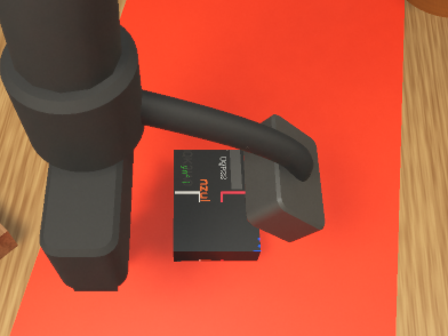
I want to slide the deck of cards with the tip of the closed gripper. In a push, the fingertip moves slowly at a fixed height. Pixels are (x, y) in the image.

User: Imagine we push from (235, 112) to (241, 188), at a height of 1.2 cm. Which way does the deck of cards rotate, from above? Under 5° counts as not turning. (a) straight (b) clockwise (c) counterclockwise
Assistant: b
